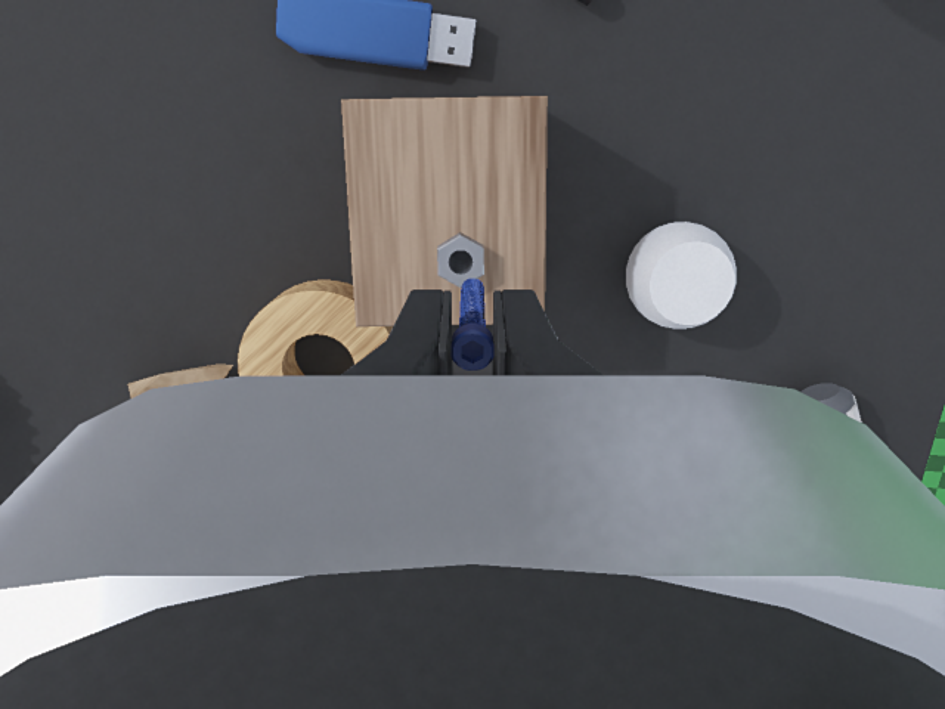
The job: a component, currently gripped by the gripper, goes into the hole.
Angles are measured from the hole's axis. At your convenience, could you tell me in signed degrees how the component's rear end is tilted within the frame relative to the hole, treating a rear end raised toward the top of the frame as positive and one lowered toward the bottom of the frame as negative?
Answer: -7.9°
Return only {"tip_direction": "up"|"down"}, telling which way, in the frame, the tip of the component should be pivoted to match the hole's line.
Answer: {"tip_direction": "down"}
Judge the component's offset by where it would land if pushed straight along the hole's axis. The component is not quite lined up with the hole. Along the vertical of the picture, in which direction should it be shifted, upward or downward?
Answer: Upward
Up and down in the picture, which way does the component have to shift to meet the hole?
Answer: Up
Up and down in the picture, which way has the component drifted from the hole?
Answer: Down
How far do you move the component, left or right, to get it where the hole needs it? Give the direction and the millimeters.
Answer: 2.7 mm left
